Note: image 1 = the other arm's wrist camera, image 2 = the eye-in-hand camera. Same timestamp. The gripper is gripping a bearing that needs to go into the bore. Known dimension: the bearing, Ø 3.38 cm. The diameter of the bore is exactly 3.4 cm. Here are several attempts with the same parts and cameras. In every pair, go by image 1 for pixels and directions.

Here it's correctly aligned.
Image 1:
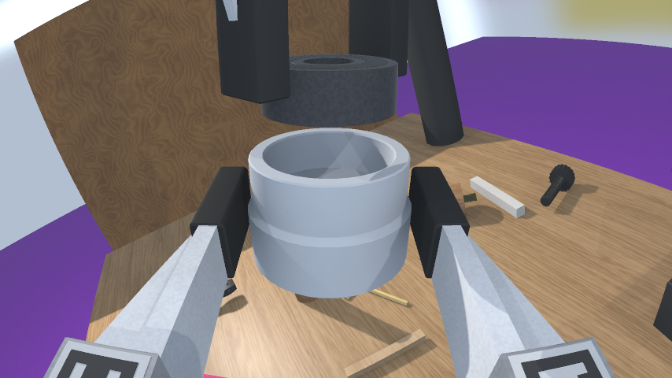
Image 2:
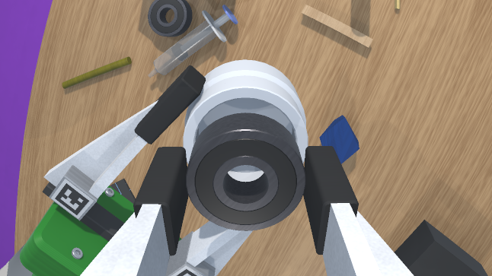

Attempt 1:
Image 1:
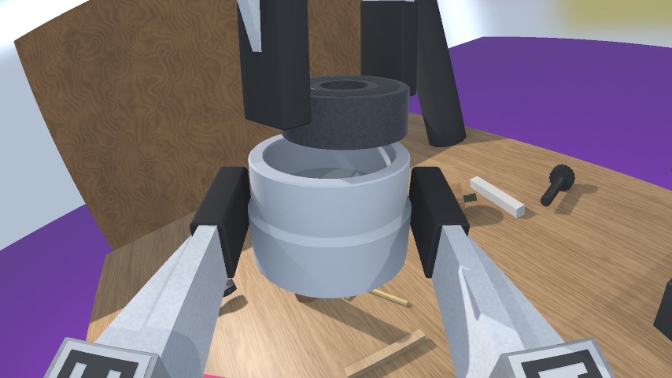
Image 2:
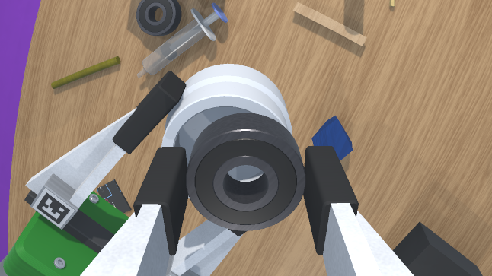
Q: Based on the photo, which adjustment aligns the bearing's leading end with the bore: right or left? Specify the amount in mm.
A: 4.0 mm left
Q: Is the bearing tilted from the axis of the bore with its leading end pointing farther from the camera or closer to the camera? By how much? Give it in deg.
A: 0°
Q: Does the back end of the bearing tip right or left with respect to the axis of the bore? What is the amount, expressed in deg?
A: 1° left
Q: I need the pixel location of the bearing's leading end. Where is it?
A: (344,128)
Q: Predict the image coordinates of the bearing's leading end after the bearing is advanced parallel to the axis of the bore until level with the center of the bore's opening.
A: (344,145)
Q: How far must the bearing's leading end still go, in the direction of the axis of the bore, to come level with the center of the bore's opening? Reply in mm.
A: 4.7 mm

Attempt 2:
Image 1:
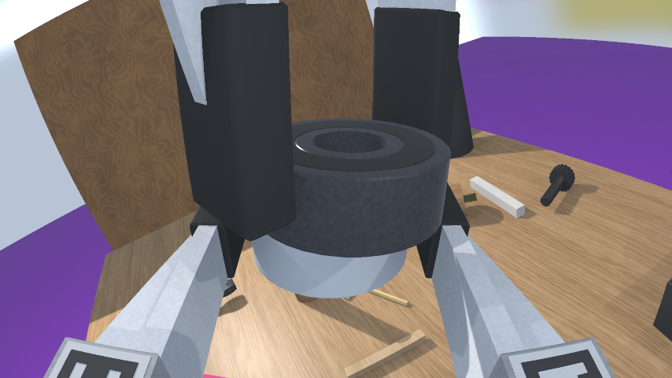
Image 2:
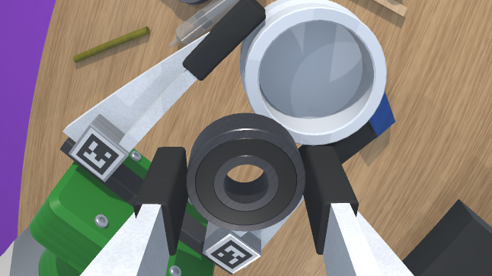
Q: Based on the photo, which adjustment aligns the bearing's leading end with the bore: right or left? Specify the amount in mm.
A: 4.0 mm left
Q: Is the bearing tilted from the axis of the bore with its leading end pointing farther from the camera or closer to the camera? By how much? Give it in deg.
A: 2° closer
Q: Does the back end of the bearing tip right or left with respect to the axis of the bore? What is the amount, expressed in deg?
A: 1° right
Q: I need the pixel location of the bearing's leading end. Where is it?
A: (347,204)
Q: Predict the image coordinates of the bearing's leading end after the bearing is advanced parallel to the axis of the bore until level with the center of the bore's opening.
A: (347,215)
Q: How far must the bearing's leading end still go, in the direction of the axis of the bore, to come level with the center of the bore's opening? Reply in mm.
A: 2.3 mm

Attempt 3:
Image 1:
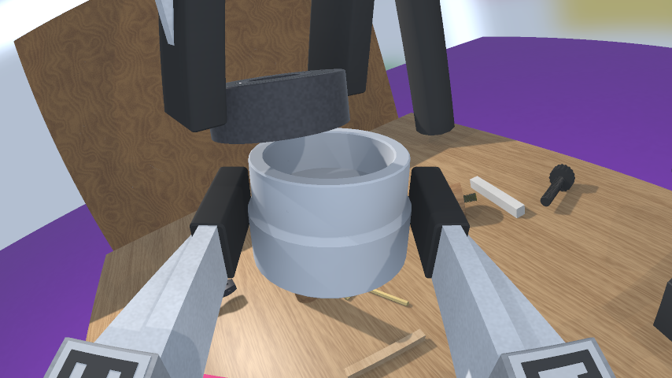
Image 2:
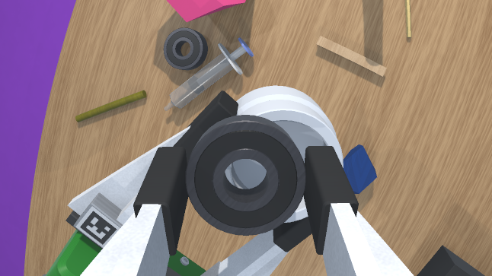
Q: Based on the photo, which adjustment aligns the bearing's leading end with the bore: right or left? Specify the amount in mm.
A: 12.1 mm right
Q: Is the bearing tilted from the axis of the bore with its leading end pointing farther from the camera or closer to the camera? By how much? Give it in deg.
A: 6° closer
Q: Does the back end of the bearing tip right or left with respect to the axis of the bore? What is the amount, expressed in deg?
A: 5° left
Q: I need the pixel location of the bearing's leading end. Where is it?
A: (280,126)
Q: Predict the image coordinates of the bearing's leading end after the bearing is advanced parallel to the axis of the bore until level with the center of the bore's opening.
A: (282,158)
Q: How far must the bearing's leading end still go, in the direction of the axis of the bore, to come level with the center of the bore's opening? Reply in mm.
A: 8.5 mm

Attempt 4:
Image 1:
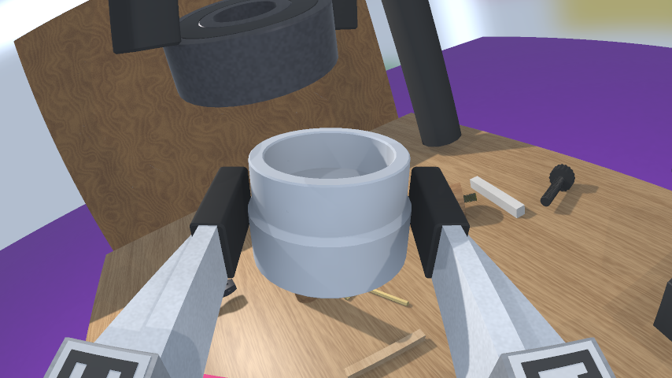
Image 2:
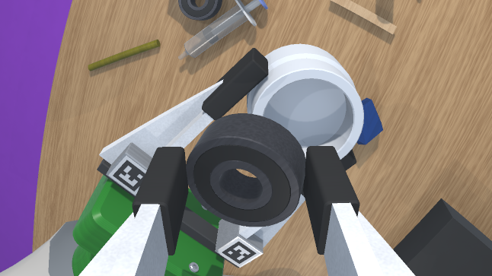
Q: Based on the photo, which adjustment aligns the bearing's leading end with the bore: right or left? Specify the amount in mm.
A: 16.1 mm right
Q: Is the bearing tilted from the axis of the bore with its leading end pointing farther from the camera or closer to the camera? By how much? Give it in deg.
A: 16° farther
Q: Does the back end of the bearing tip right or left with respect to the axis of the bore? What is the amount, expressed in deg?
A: 7° left
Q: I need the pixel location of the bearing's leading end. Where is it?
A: (256,65)
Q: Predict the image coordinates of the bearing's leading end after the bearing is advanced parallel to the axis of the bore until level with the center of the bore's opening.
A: (263,175)
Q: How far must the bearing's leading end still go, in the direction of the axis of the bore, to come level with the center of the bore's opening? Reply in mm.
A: 24.8 mm
